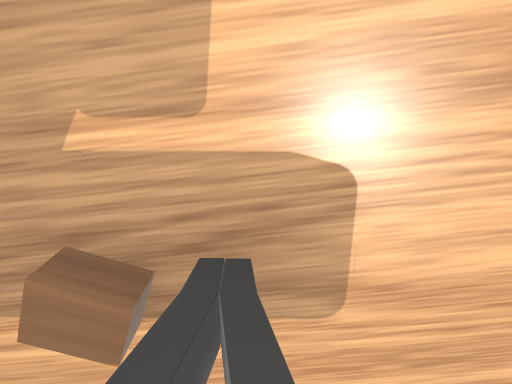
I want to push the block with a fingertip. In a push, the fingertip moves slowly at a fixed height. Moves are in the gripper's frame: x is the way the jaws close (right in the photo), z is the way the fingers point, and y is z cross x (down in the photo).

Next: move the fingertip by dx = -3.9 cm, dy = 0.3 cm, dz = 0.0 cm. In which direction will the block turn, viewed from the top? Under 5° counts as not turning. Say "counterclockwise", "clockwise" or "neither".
counterclockwise

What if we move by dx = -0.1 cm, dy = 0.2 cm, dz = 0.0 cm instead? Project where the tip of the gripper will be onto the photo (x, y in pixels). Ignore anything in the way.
(222, 288)

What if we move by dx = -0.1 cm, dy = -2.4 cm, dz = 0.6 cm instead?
(221, 208)

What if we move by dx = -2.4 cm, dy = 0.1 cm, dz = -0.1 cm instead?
(150, 289)

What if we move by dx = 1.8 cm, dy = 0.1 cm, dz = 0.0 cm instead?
(281, 285)
